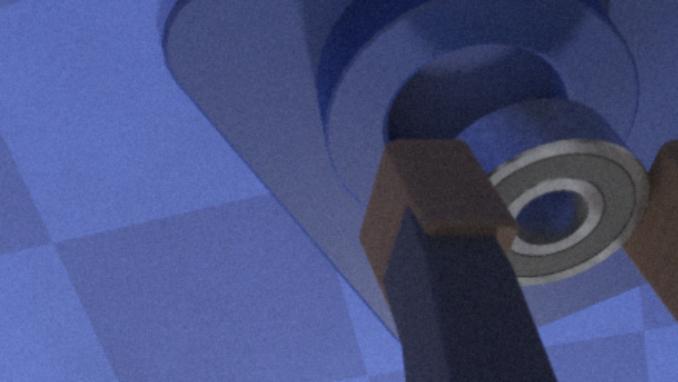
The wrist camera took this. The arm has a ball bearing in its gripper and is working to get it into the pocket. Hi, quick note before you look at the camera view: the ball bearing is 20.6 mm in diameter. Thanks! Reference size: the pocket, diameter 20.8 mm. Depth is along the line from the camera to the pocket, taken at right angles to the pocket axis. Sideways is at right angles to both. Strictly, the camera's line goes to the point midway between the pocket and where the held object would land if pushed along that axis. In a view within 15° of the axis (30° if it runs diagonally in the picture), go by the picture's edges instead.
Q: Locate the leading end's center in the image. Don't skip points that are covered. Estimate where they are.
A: (521, 173)

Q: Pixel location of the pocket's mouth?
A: (477, 122)

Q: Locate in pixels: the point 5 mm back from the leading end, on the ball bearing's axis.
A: (539, 200)

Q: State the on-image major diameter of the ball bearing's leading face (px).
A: 196 px

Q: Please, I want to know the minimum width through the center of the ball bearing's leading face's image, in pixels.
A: 130 px

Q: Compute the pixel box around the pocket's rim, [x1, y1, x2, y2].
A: [388, 46, 569, 190]

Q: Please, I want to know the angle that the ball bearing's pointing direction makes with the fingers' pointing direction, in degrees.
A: 0.0°

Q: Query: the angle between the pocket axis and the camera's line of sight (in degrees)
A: 34.3°

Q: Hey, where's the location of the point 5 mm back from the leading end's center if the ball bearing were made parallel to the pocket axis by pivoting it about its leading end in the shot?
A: (532, 199)

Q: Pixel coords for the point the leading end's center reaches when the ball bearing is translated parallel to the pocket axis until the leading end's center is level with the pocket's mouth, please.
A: (499, 125)

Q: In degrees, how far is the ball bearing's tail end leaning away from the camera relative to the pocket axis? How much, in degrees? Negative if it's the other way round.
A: 6.2

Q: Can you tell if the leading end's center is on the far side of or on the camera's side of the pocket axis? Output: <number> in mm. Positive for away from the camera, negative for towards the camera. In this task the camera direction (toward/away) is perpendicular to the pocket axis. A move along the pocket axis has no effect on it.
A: 1.6

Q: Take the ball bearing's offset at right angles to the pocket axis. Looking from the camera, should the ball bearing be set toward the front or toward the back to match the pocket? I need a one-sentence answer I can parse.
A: It should be set toward the front.

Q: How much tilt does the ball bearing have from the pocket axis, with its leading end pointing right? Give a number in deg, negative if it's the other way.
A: -6.7

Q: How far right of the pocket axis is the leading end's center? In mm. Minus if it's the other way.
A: 2.2

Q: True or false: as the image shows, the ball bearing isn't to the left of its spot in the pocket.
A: True
